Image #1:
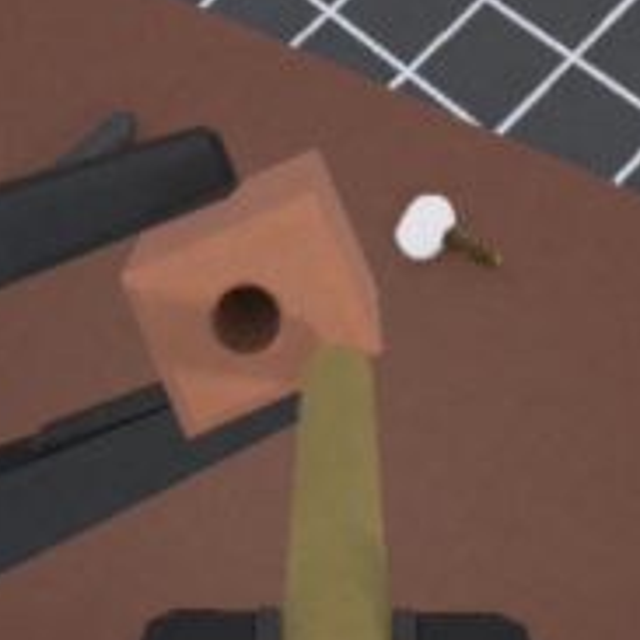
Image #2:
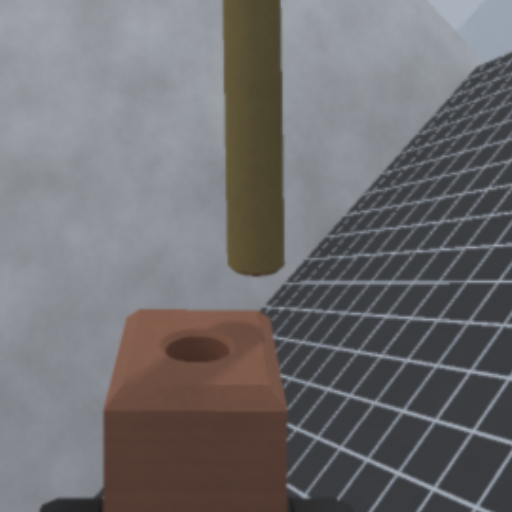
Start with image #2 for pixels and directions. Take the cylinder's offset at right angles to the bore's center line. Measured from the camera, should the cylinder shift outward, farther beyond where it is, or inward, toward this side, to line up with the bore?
Inward

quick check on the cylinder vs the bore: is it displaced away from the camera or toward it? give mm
away from the camera, 7.0 mm

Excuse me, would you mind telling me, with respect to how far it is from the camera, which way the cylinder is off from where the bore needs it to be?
Too far from the camera

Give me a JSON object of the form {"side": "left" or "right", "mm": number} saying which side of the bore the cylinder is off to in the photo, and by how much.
{"side": "right", "mm": 6.5}
